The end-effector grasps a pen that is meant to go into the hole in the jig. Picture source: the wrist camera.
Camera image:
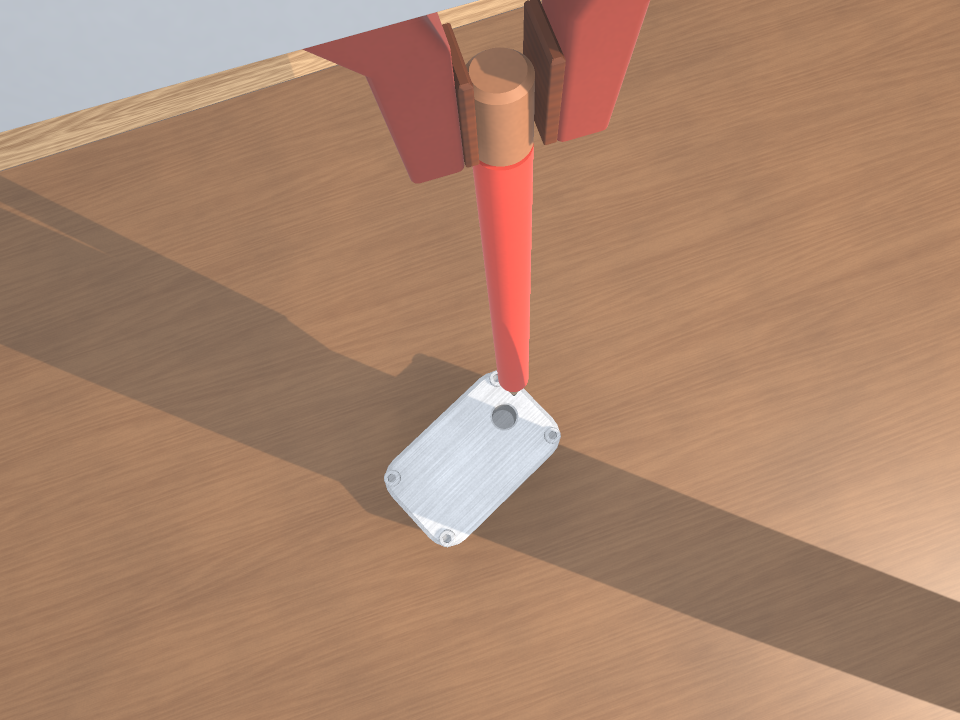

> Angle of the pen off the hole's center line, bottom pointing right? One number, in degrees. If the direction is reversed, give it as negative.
3
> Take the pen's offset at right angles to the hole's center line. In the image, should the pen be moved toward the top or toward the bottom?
Bottom
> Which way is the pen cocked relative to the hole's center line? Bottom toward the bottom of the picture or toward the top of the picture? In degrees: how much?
10° down
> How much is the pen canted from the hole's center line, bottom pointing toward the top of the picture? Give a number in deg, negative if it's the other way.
-10
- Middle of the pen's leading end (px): (514, 394)
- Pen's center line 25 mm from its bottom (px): (512, 371)
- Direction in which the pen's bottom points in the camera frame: [0.07, 0.34, 0.94]
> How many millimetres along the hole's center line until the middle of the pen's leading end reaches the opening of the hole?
Unclear from nearly end-on: probably 30 to 57 mm. A look from the side would settle it.
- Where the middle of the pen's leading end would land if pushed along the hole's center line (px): (509, 407)
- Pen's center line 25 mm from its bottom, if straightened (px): (517, 384)
